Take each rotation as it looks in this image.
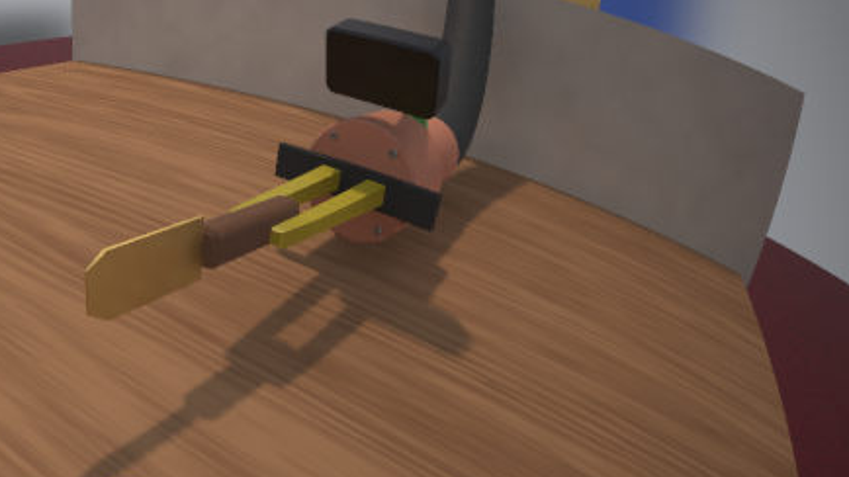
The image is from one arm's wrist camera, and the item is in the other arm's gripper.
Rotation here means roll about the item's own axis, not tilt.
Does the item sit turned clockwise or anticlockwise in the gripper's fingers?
anticlockwise
